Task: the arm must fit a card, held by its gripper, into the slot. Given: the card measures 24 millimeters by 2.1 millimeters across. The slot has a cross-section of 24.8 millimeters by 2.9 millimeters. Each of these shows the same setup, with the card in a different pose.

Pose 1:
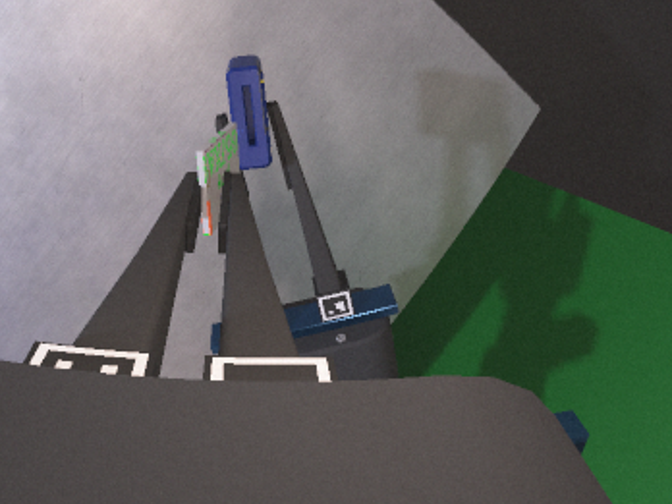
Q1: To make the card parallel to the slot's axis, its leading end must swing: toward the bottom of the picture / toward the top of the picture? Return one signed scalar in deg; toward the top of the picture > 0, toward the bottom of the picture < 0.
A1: -2.5
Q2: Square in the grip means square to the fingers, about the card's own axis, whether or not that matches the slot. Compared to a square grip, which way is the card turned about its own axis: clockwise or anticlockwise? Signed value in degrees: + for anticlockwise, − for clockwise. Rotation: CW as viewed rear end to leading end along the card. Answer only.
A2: 5.5
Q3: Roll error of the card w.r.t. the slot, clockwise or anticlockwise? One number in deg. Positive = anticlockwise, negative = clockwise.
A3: -2.8
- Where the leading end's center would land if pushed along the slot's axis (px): (238, 121)

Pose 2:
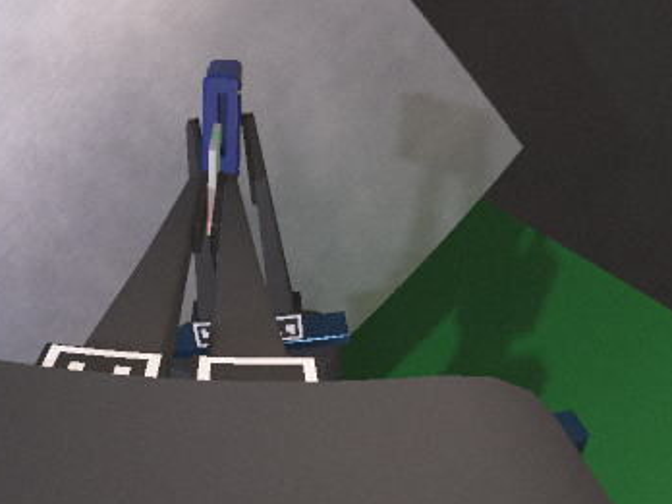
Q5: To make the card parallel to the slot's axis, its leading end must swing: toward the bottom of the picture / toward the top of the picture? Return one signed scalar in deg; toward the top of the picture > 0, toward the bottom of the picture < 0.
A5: 0.0
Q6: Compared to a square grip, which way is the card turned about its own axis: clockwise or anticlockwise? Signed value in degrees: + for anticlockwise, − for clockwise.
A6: 0.0
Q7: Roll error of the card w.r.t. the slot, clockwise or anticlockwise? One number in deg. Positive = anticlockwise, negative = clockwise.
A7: 0.0
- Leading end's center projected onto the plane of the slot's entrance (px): (221, 126)

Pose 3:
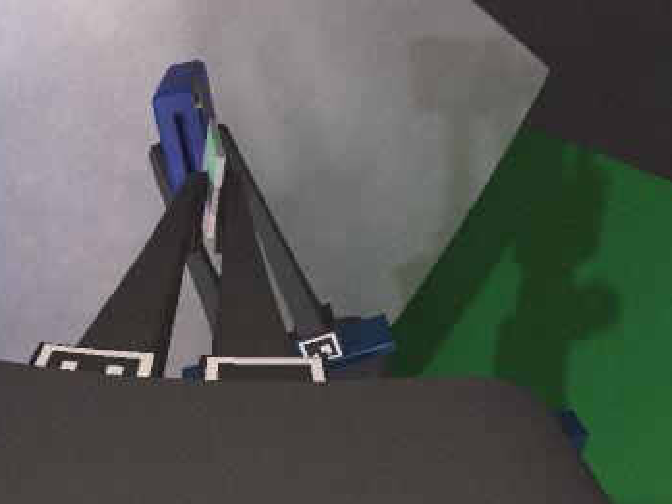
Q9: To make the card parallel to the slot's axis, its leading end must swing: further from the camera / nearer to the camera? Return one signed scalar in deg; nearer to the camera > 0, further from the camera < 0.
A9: -1.2
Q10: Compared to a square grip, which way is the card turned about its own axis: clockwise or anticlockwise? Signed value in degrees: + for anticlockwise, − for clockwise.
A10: -6.8
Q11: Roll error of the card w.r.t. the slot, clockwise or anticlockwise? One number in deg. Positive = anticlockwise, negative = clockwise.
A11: -19.0
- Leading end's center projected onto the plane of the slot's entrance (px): (207, 152)

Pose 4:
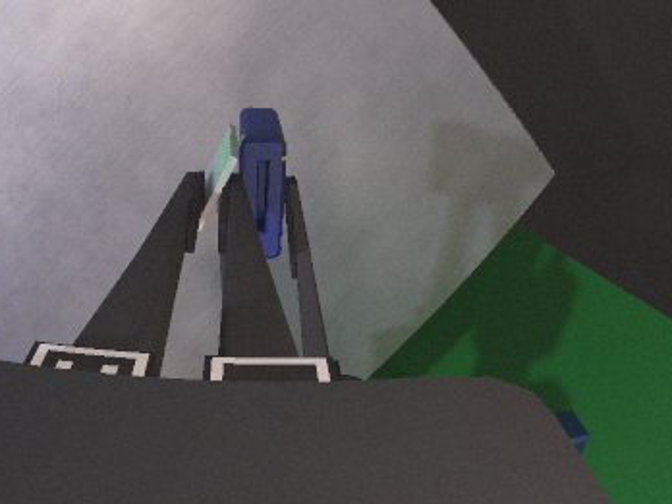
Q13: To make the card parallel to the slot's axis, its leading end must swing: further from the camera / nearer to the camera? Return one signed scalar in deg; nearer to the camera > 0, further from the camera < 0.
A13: -1.6
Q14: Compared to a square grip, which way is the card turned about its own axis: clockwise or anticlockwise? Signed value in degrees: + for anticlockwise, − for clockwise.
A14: -24.8
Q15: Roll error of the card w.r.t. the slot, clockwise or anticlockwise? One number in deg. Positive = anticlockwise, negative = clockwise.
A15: -24.8
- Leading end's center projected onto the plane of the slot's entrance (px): (216, 155)

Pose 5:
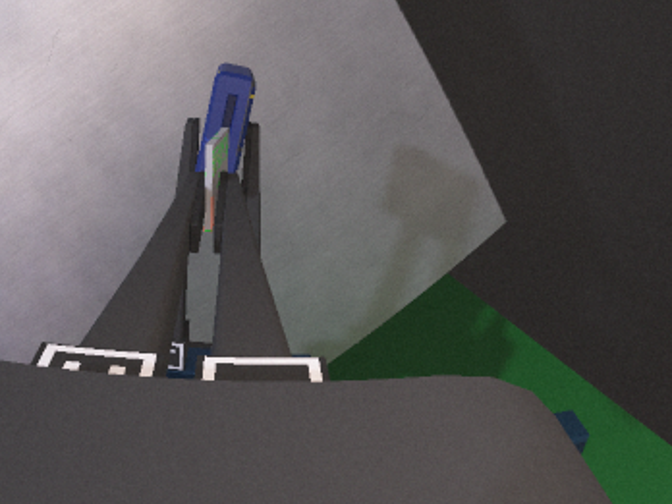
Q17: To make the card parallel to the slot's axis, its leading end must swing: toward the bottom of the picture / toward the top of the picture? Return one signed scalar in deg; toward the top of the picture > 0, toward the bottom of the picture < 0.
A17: 1.3
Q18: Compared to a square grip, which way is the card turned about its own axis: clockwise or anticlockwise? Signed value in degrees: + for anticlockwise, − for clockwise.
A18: 0.0
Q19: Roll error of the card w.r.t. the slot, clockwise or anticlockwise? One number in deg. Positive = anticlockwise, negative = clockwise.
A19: 10.8
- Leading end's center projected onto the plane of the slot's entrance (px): (225, 148)

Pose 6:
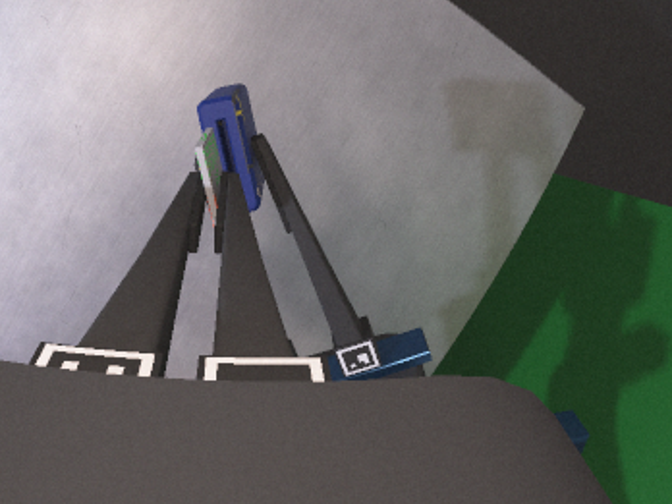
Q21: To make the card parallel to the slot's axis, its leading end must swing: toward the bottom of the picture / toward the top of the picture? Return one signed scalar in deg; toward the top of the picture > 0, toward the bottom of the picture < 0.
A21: 0.4
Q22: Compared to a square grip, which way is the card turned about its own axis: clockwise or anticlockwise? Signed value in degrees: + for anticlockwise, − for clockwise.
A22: 14.0
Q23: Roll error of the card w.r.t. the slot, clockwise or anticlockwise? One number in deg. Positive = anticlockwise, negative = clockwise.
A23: 0.1
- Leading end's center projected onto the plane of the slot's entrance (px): (225, 150)
